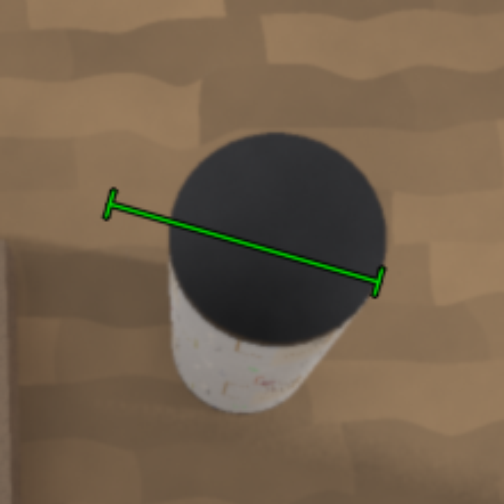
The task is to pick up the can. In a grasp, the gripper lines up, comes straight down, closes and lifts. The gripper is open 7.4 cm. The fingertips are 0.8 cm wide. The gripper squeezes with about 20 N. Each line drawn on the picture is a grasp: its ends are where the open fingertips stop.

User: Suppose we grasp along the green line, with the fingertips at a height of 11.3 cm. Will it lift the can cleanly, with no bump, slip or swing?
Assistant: Yes.
